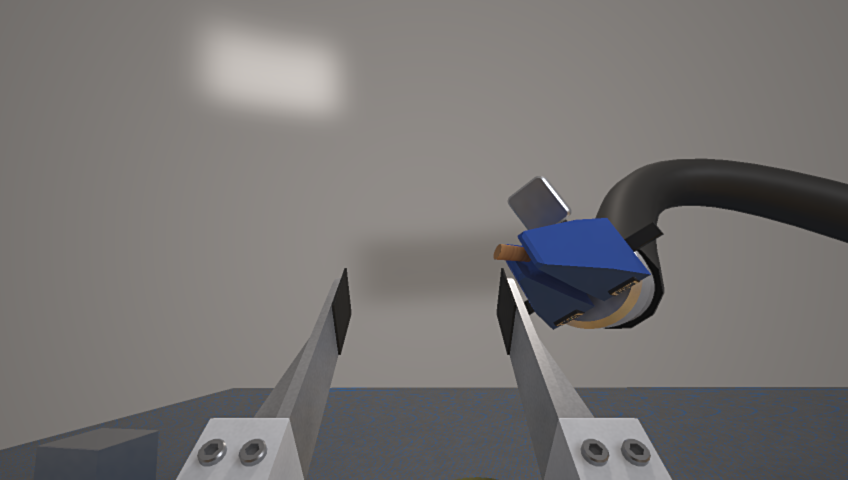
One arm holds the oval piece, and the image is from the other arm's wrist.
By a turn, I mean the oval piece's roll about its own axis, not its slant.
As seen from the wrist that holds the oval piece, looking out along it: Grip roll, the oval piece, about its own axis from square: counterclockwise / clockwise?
clockwise
